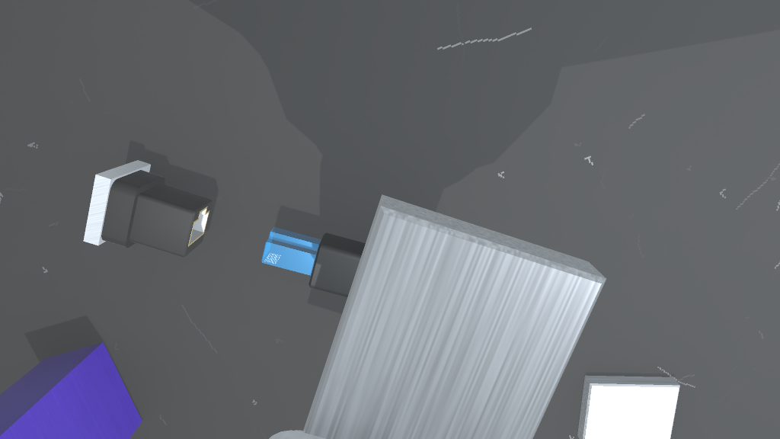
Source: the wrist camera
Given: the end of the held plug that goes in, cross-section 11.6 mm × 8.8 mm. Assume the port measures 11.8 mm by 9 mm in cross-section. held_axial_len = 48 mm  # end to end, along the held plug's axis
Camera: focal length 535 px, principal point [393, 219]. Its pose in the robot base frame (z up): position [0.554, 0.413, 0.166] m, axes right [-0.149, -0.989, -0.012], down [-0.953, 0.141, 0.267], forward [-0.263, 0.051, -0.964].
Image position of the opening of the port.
[199, 227]
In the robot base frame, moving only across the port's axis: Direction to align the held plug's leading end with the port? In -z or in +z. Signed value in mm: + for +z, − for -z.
0.0
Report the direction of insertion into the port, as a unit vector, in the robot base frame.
[0.45, 0.89, 0.00]
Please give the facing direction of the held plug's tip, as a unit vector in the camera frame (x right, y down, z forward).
[-0.96, -0.26, -0.07]
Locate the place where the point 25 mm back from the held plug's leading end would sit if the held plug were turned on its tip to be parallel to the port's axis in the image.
[347, 271]
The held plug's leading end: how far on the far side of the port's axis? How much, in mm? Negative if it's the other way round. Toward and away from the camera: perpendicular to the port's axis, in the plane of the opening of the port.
-0.4
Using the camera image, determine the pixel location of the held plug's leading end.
[267, 246]
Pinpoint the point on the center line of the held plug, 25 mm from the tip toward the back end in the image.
[348, 267]
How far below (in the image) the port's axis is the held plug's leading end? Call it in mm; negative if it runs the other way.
-1.0
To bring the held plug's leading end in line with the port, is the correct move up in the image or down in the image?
down
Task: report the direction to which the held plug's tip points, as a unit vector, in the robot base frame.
[0.41, 0.91, 0.00]
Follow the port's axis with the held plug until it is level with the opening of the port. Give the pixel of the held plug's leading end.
[199, 224]
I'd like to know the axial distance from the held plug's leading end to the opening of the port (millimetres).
20.9 mm
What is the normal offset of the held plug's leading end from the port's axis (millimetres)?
1.1 mm
